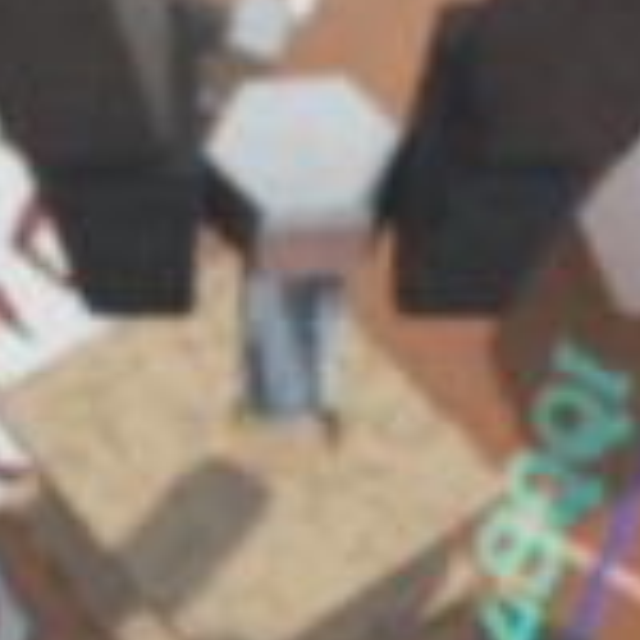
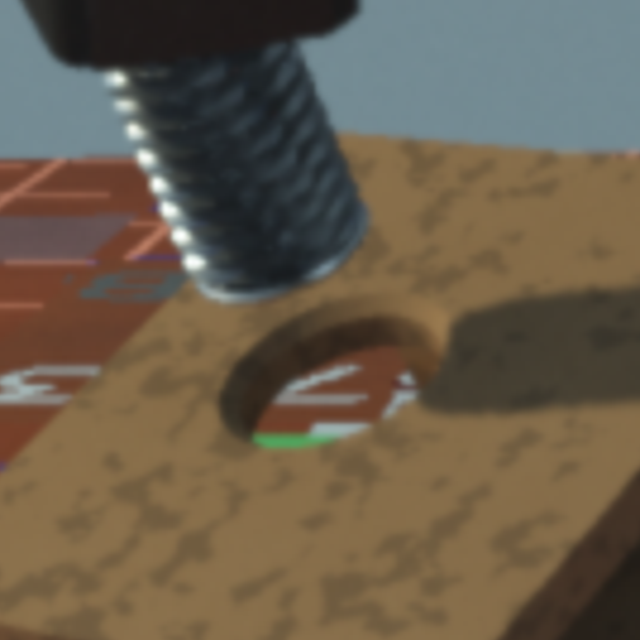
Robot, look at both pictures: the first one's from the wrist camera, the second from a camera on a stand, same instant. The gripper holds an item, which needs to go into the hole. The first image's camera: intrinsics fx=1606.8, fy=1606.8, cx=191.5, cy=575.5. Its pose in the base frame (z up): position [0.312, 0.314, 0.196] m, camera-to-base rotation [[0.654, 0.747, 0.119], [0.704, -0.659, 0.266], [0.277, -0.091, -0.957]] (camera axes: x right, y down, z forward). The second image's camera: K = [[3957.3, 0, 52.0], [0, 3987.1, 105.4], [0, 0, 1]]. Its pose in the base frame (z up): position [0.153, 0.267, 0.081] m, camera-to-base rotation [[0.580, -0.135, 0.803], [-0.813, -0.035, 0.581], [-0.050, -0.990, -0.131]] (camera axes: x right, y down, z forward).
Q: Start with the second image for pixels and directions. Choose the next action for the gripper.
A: It's lined up and straight, so slide it straight in.
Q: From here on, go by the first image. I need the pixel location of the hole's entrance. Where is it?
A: (279, 430)
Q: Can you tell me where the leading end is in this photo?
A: (282, 388)
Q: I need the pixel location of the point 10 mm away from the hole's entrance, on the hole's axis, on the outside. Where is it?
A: (284, 374)
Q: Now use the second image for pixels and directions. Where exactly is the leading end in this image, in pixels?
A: (283, 253)
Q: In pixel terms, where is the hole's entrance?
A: (334, 368)
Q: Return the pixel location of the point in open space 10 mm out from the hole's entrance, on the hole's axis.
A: (266, 213)
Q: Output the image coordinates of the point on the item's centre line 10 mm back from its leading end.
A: (214, 92)
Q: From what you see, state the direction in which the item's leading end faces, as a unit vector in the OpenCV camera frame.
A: [0.37, 0.82, 0.44]
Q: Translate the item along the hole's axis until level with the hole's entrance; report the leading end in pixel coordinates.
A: (334, 369)
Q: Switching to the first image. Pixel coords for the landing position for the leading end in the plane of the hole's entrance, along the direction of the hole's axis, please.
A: (278, 430)
